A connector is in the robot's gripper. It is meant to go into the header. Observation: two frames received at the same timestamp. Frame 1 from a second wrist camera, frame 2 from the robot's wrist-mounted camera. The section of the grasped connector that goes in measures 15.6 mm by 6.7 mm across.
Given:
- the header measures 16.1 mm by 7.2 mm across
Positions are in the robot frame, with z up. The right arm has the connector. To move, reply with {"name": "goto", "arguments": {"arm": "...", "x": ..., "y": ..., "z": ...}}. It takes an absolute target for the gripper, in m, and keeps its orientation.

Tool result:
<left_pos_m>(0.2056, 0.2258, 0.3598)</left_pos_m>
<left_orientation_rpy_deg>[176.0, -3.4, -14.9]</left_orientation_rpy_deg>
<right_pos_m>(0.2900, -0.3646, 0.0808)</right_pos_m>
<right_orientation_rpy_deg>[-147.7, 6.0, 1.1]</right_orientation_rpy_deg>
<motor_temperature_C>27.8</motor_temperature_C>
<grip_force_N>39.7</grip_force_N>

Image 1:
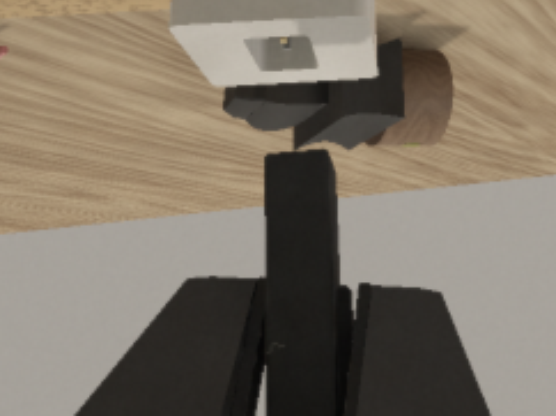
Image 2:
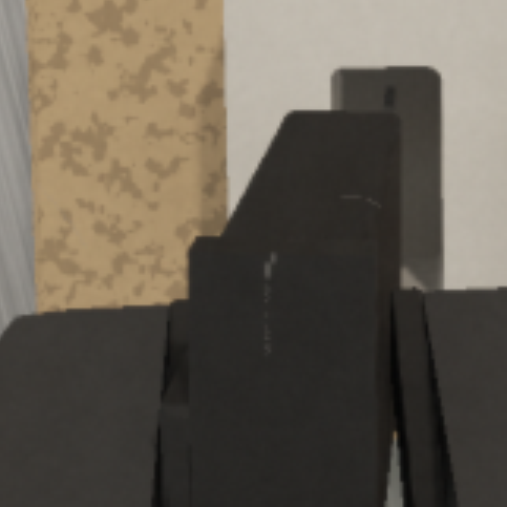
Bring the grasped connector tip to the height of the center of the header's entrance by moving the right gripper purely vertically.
{"name": "goto", "arguments": {"arm": "right", "x": 0.2900, "y": -0.3646, "z": 0.0690}}

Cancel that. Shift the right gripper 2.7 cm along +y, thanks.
{"name": "goto", "arguments": {"arm": "right", "x": 0.2900, "y": -0.3376, "z": 0.0808}}

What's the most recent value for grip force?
39.7 N
